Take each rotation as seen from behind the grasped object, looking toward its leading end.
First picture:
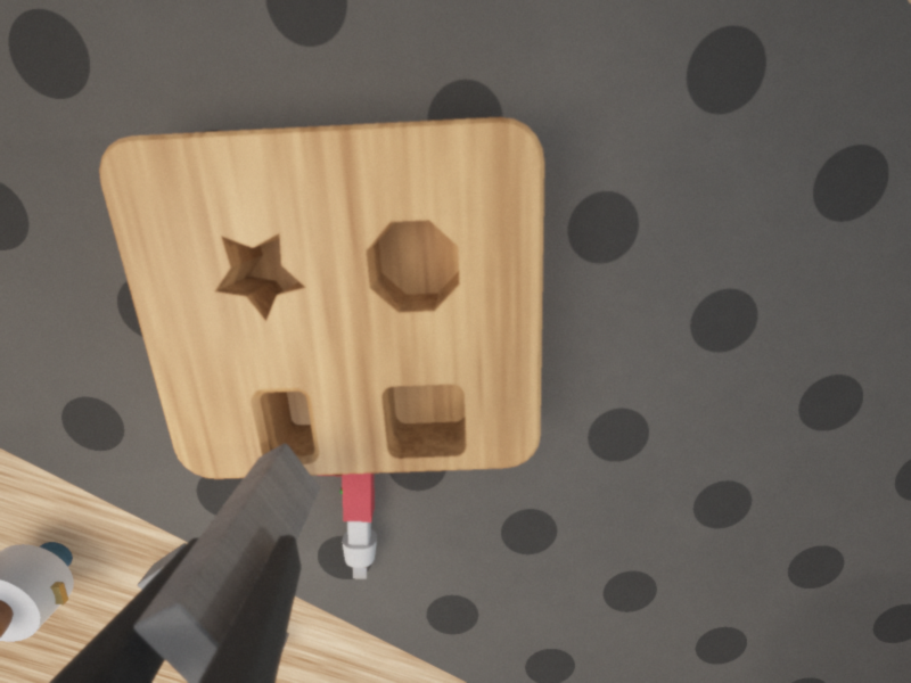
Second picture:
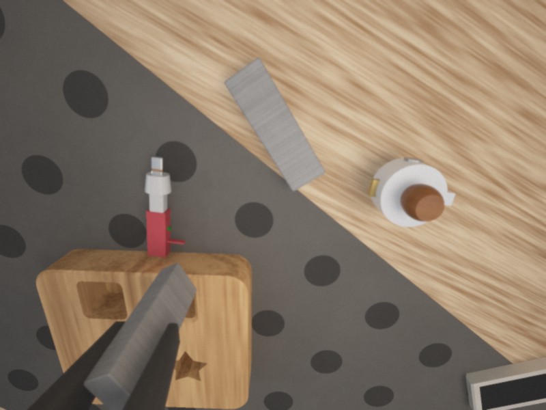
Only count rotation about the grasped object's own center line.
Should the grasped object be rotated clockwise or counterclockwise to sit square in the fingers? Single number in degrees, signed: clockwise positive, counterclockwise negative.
27
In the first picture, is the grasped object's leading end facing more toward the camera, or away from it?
Away
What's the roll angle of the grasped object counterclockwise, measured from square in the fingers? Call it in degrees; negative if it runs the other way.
27
